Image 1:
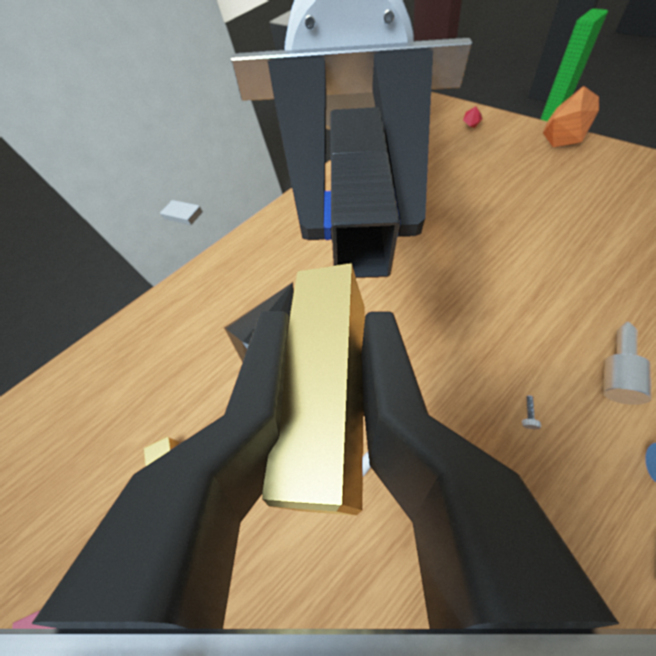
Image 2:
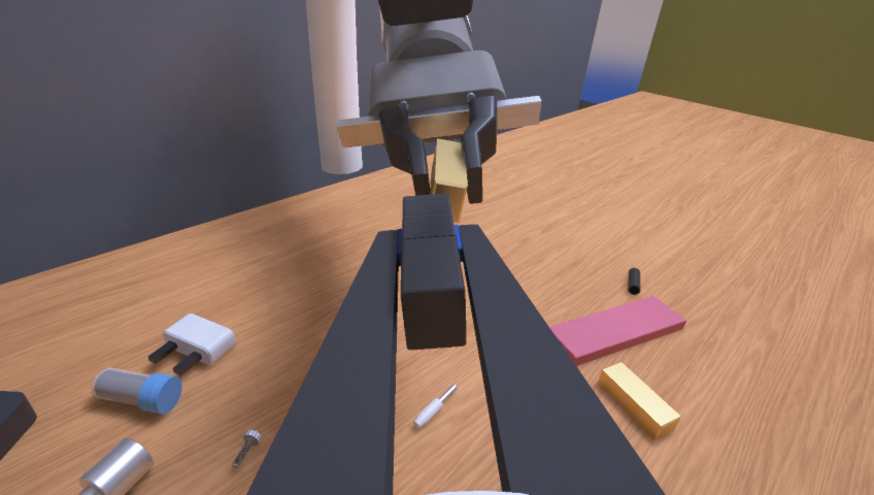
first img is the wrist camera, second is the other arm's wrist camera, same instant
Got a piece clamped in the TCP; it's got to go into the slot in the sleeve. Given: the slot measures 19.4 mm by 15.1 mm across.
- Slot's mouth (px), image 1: [363, 253]
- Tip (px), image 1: [333, 287]
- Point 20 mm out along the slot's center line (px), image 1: [368, 312]
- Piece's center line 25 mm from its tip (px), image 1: [326, 376]
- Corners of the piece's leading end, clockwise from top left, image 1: [303, 270], [348, 264], [361, 302], [321, 307]
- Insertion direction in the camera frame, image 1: [0.00, -0.85, 0.52]
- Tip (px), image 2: [447, 203]
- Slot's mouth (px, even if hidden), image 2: [427, 219]
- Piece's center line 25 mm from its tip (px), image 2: [447, 178]
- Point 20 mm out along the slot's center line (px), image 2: [425, 197]
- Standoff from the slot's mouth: 12.1 mm
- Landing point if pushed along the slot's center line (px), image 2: [449, 217]
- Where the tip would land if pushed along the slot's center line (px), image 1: [333, 253]

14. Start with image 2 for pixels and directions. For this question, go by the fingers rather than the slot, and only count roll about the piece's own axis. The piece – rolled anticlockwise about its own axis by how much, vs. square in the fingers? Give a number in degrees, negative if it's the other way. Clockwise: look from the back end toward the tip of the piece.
16

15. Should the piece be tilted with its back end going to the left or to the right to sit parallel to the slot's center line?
Left

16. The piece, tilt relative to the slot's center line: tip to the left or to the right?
Left

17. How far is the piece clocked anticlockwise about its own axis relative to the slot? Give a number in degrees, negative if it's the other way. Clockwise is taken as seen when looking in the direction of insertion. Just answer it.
13

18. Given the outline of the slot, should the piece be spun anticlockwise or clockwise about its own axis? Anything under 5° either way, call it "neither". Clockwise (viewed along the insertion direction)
Clockwise

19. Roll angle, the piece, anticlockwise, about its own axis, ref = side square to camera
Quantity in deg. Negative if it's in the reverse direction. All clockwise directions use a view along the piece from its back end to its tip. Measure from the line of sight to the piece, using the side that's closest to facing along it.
11

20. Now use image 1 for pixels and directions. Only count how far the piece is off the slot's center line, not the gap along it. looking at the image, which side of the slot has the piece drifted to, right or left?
left

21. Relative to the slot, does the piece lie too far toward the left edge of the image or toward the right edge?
It lies too far toward the left edge.
